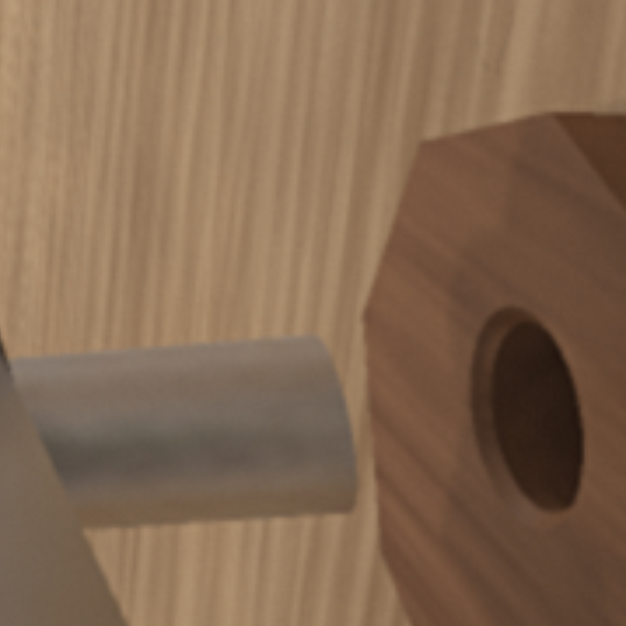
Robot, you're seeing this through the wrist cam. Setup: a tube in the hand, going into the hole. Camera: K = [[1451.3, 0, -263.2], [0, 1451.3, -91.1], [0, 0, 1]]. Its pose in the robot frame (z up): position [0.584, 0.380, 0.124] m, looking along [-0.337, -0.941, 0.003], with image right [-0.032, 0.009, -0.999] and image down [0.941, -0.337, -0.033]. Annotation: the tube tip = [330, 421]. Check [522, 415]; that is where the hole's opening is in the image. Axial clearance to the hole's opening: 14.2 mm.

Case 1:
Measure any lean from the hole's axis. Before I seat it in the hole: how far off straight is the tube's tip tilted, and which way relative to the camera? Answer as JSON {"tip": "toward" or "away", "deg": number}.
{"tip": "toward", "deg": 9}
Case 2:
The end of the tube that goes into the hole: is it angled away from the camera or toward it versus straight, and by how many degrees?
Toward the camera, 9°
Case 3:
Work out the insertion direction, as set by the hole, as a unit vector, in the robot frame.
[0.00, 0.00, -1.00]
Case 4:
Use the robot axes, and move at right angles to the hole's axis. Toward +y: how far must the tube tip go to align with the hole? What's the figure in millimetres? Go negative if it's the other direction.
4
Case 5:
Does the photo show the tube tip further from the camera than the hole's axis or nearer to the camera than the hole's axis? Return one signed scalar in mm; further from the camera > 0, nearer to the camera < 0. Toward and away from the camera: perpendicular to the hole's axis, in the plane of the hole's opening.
4
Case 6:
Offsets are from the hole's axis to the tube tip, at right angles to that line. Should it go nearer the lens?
Yes
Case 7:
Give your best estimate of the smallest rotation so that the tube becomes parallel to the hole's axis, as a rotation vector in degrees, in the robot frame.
[-10, -6, 0]
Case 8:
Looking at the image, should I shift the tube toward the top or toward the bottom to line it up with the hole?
Shift it toward the top of the image.
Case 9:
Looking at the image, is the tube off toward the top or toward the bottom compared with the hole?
It's off toward the bottom of the image.
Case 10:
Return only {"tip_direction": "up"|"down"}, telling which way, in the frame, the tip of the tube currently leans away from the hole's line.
{"tip_direction": "up"}
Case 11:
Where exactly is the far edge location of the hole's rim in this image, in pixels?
[478, 414]
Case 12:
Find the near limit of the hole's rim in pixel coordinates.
[572, 416]
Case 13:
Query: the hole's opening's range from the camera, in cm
14.2 cm
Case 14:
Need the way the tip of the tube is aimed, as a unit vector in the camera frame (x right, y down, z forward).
[0.99, -0.12, -0.12]
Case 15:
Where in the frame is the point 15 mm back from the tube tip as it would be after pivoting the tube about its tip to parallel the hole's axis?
[153, 415]
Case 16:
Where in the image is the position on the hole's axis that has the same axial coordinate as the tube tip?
[350, 409]
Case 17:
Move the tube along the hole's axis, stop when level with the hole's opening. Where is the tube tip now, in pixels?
[498, 427]
